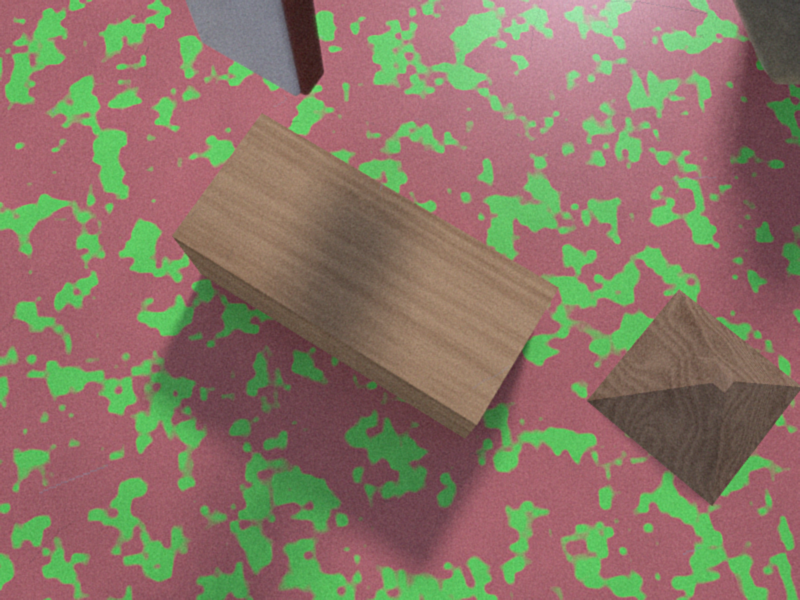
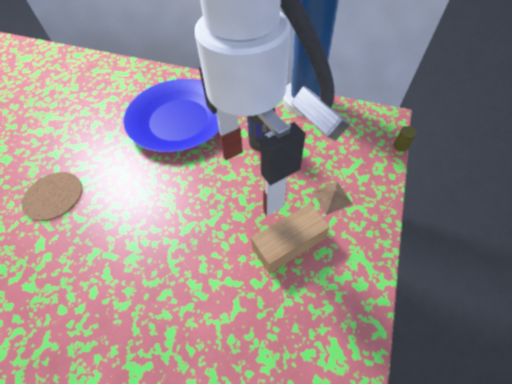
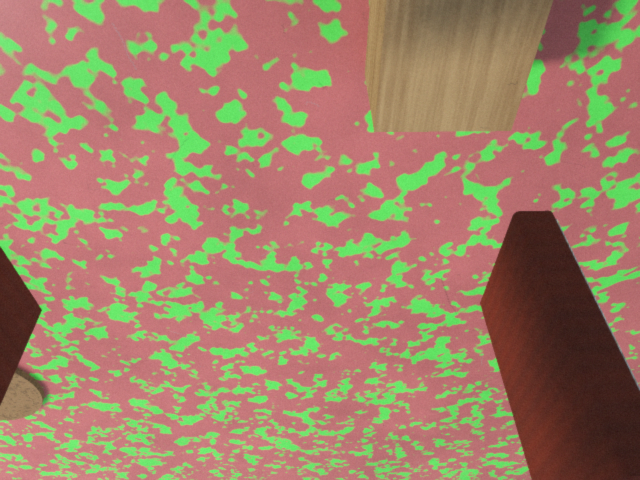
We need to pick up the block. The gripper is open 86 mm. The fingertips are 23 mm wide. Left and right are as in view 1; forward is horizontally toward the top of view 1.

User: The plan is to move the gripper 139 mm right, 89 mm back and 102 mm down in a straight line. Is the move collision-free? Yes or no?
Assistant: Yes
